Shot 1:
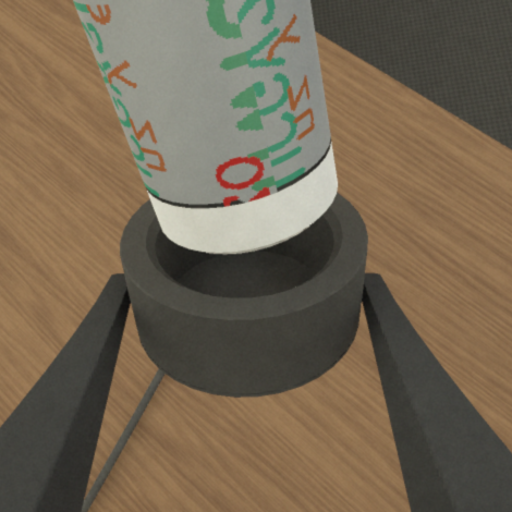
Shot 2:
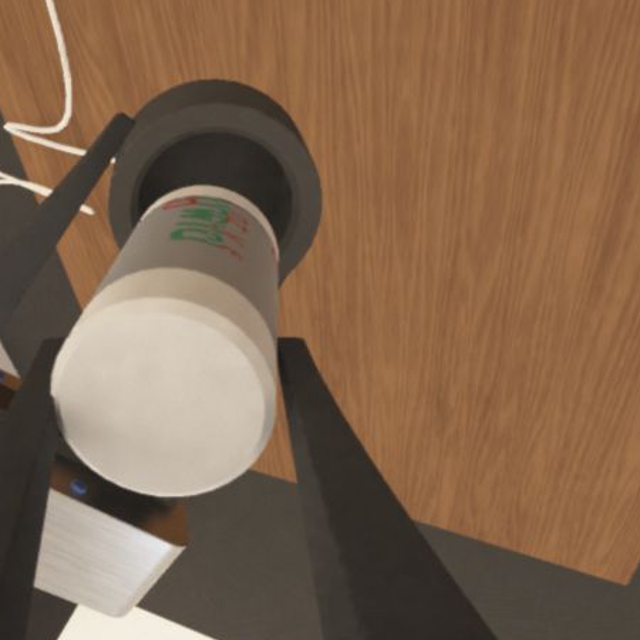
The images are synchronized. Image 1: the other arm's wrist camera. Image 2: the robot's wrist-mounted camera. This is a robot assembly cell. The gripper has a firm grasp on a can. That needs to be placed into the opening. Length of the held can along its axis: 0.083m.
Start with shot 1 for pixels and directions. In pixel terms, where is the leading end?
(249, 203)
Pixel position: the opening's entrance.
(244, 231)
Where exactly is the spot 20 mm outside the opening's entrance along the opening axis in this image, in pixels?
(240, 161)
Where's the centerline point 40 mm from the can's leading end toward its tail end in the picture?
(201, 21)
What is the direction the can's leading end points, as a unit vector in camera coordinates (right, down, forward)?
[0.19, 0.77, 0.60]
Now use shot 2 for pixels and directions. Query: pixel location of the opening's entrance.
(215, 210)
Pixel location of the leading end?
(205, 255)
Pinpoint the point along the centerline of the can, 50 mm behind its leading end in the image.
(183, 330)
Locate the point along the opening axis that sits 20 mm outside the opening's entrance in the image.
(219, 240)
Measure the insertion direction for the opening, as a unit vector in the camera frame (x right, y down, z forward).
[-0.04, -0.51, 0.86]
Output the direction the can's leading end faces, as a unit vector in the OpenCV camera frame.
[0.09, -0.39, 0.92]
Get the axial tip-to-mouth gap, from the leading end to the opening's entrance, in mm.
13.7 mm
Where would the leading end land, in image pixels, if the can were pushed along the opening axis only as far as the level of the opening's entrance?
(203, 234)
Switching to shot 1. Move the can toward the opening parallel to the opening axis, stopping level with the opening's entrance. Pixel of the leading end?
(251, 251)
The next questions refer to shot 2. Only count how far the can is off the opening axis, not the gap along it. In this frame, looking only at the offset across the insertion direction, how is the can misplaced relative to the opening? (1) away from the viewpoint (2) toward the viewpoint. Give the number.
1
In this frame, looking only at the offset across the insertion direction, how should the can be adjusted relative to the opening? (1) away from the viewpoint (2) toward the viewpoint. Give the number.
2
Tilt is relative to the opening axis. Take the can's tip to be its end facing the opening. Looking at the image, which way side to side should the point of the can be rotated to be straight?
Left
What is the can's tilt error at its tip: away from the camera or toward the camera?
The tip is off by 8° away from the camera.
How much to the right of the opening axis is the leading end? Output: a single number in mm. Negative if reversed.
-4.2
